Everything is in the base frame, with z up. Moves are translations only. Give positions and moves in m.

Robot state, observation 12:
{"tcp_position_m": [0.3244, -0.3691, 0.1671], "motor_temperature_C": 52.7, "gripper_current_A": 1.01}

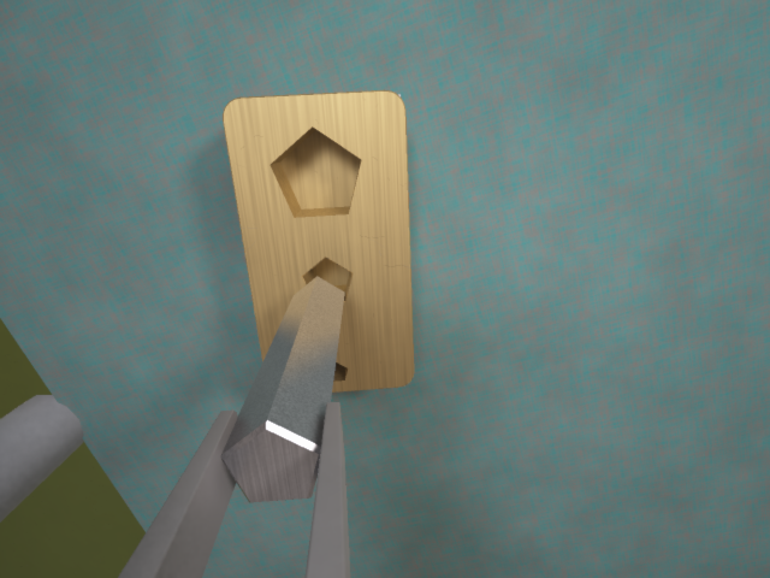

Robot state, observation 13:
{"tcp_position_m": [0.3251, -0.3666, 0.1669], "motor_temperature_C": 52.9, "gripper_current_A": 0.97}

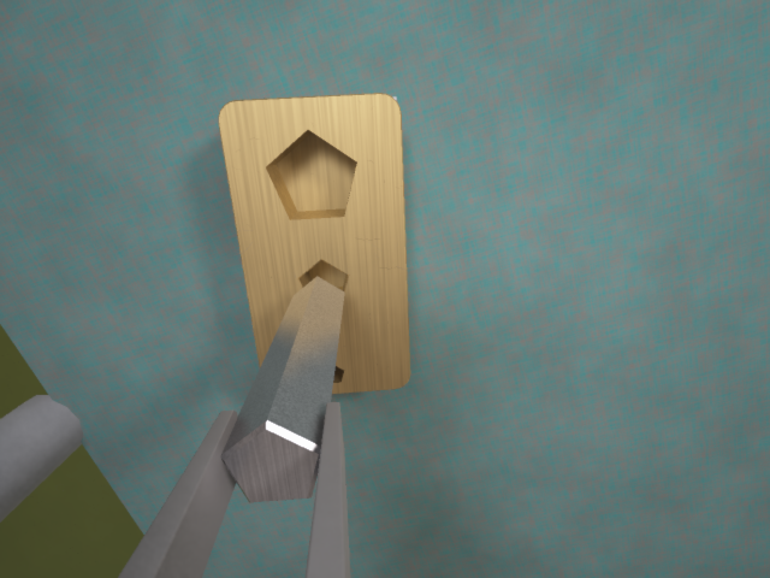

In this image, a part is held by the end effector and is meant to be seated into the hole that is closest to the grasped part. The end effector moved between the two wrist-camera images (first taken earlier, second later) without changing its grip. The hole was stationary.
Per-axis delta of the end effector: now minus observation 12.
[0.0007, 0.0025, -0.0002]
